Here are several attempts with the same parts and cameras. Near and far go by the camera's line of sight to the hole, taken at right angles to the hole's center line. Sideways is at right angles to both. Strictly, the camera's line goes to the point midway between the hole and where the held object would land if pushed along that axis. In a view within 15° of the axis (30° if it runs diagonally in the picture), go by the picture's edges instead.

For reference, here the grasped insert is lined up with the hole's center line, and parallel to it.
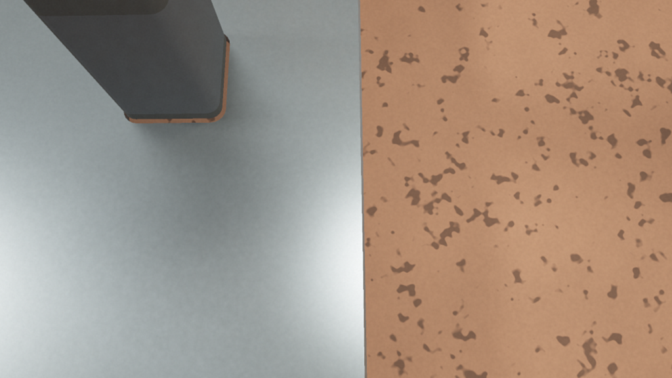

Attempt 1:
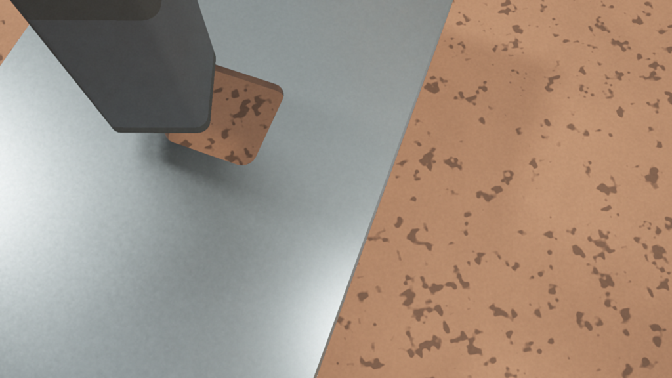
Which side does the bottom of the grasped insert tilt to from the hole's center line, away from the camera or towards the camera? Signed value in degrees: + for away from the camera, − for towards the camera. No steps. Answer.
+1
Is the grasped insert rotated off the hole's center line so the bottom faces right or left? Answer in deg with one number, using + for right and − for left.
0
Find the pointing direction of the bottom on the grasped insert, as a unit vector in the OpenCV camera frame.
[-0.01, 0.36, 0.93]

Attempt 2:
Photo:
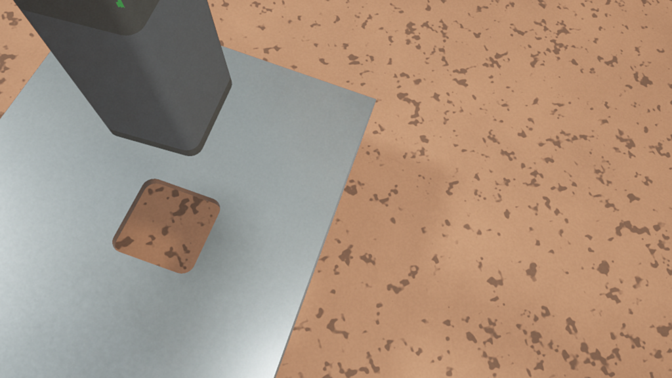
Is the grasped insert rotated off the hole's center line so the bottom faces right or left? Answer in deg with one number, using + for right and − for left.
+7
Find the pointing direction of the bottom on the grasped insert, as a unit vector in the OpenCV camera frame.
[0.01, 0.42, 0.91]

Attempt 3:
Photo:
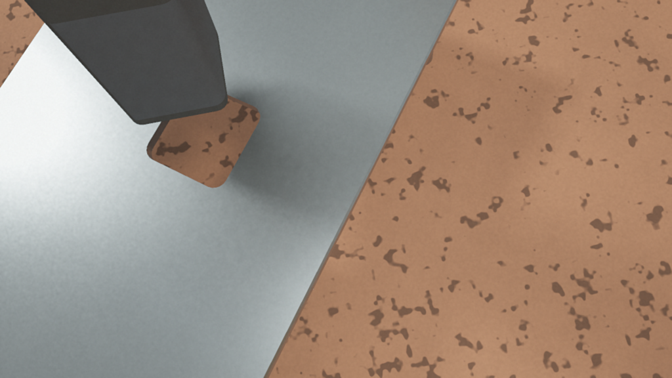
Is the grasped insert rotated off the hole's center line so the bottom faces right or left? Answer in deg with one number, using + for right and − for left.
-5
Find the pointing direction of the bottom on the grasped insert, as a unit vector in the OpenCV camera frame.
[0.02, 0.30, 0.95]

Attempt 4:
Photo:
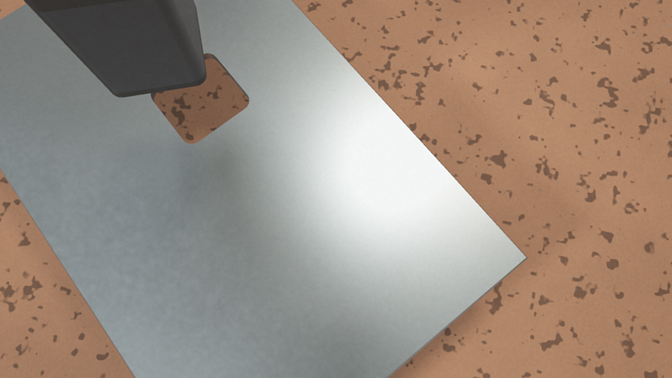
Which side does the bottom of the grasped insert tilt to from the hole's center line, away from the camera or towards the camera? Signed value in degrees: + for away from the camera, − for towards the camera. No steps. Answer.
+8
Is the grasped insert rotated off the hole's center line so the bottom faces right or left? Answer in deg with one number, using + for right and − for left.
-1
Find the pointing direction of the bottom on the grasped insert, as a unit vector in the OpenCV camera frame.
[-0.06, 0.19, 0.98]

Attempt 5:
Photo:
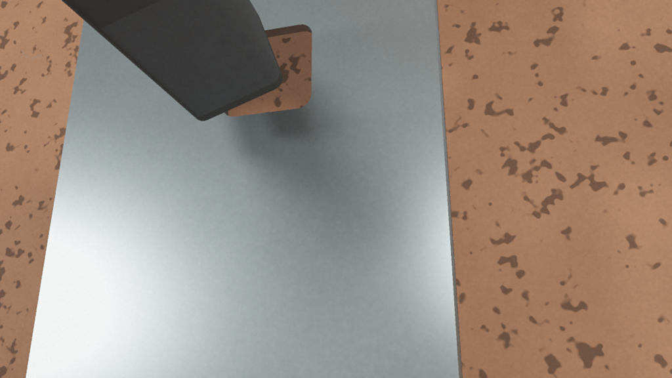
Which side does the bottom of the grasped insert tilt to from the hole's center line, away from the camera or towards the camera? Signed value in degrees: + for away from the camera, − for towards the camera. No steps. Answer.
+4
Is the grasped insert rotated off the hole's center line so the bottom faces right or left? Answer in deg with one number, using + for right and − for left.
-2
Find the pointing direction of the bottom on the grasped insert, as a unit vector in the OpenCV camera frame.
[0.19, 0.26, 0.95]

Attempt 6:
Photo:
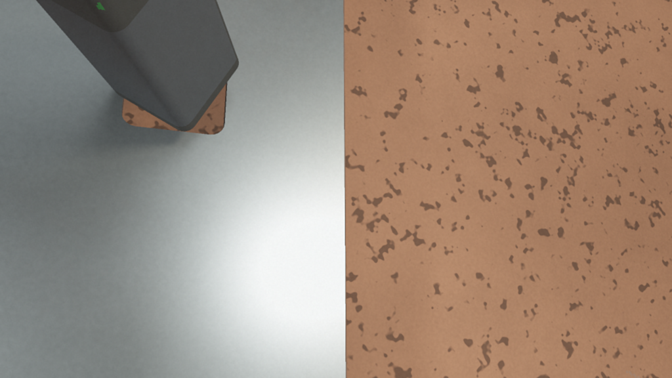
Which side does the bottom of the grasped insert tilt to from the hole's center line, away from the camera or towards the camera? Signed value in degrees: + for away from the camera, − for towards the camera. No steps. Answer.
0
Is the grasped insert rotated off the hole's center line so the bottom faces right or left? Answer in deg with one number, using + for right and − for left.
+19
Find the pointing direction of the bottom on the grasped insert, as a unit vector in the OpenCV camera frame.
[0.02, 0.30, 0.95]

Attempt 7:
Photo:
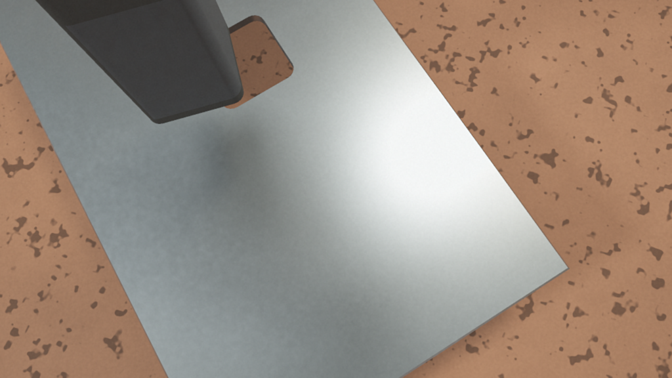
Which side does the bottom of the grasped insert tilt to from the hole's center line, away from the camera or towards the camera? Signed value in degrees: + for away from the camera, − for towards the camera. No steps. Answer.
-2
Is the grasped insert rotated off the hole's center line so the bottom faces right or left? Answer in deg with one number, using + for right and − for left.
0
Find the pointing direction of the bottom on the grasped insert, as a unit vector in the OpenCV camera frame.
[0.07, 0.28, 0.96]
